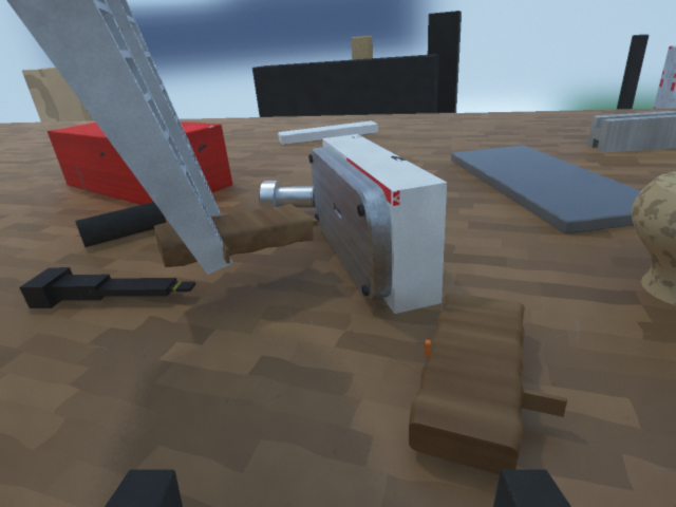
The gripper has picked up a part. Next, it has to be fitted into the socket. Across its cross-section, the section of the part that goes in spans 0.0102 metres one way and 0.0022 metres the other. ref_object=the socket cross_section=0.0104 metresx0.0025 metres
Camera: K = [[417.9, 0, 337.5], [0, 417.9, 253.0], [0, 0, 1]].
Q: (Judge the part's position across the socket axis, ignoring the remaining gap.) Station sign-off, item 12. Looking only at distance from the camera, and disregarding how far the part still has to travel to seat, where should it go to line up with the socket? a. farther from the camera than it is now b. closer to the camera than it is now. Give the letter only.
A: b

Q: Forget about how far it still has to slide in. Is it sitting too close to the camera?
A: No

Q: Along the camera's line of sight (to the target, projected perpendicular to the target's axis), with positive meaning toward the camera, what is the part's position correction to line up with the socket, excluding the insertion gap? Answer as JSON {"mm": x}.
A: {"mm": 5}

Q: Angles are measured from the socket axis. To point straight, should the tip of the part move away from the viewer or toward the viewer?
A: toward

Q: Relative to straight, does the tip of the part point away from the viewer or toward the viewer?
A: away

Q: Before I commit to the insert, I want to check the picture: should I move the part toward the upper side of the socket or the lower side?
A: Move it toward the upper side in the picture.

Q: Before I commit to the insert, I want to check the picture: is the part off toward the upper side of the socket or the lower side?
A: It's off toward the lower side in the picture.

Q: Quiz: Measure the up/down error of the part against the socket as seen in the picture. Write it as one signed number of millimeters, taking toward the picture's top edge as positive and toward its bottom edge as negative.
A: -2 mm
